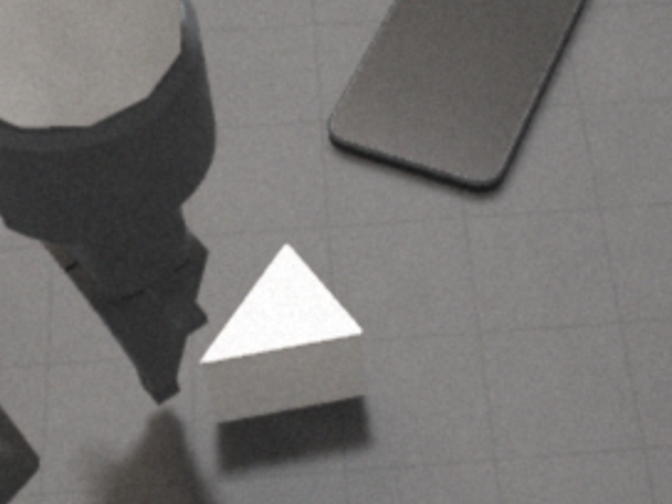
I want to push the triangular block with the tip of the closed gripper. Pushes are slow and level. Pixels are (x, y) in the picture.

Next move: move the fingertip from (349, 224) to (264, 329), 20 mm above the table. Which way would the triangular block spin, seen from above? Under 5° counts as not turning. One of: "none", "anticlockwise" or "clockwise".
anticlockwise
